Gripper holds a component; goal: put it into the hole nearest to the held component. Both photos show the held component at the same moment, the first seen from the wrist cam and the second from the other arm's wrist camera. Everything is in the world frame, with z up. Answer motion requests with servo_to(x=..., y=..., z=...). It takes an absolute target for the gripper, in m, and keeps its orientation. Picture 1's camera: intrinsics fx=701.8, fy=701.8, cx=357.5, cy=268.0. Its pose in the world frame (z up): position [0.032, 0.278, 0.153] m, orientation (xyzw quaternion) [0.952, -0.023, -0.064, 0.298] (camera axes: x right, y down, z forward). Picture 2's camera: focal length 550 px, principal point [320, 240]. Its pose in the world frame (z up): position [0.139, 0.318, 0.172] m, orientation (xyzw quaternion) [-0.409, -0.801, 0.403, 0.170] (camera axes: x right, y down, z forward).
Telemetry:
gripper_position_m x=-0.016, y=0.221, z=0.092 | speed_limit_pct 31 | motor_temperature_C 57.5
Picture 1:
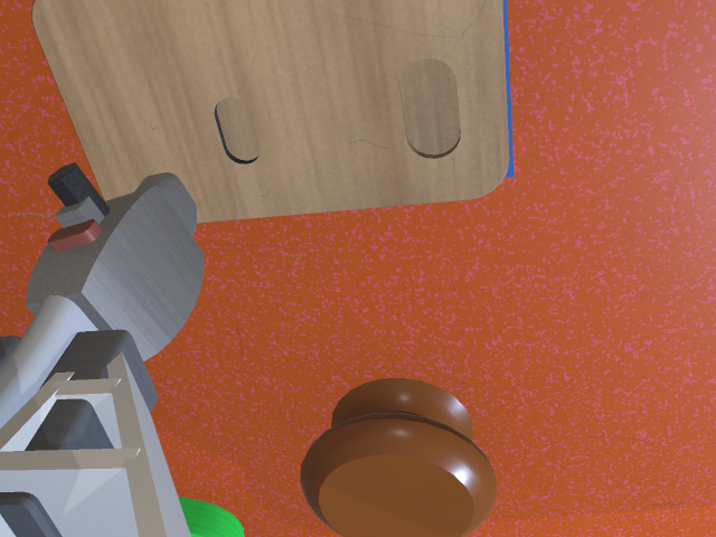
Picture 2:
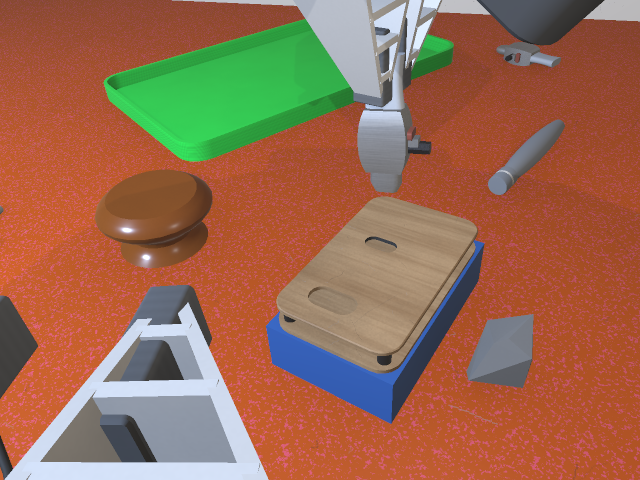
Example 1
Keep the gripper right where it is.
servo_to(x=-0.016, y=0.221, z=0.092)

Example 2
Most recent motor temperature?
57.5 C

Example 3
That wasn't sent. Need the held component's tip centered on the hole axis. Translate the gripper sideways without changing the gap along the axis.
servo_to(x=-0.012, y=0.221, z=0.092)
